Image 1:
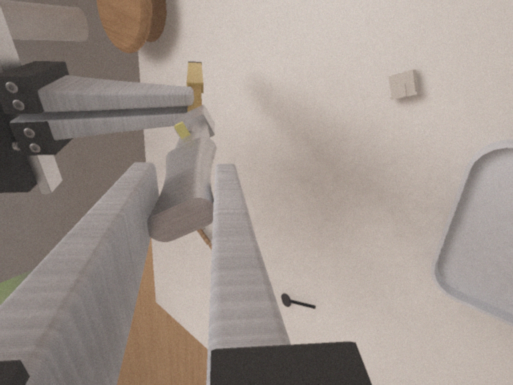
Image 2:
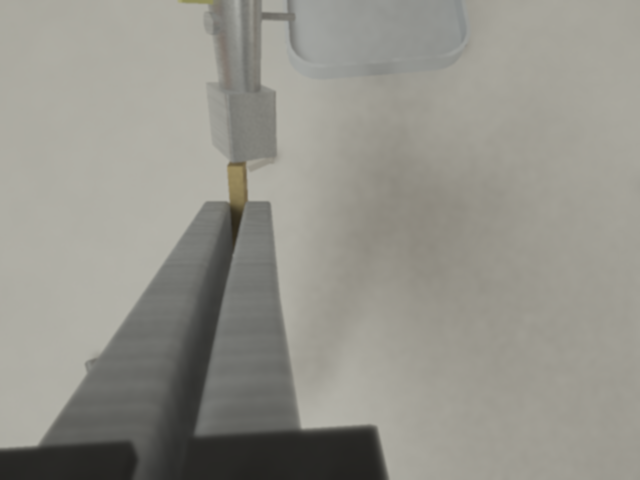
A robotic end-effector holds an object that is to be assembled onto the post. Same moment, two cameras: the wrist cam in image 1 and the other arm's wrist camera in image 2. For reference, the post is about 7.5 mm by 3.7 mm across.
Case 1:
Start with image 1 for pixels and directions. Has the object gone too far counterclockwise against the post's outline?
Yes

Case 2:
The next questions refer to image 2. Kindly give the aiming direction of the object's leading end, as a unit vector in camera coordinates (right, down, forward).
[-0.04, 0.86, 0.50]

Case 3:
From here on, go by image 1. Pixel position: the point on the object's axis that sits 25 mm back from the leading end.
(193, 140)

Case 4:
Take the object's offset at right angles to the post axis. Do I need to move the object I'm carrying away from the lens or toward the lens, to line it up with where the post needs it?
I need to move it toward the lens.

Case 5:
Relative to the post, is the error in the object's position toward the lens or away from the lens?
Away from the lens

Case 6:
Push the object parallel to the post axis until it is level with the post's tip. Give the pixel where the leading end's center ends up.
(196, 118)

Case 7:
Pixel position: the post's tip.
(195, 115)

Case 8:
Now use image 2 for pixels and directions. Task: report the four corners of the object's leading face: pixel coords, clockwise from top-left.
(211, 144), (254, 139), (278, 156), (231, 163)

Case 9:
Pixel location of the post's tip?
(236, 161)

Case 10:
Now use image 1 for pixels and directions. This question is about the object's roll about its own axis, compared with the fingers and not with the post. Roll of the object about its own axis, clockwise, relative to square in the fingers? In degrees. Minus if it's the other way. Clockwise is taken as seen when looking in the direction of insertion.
-28

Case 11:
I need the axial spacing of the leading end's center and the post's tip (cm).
0.28

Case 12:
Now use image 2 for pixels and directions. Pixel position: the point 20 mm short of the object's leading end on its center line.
(238, 61)

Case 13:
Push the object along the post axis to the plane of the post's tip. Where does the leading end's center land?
(244, 161)

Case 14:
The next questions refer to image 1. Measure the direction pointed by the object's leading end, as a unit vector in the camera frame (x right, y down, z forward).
[-0.11, -0.52, 0.85]

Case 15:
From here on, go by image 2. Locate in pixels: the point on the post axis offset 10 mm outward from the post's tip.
(234, 120)

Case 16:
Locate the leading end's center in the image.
(243, 150)

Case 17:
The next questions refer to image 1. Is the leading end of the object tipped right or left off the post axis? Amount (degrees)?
3° right

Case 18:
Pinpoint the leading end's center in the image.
(196, 120)
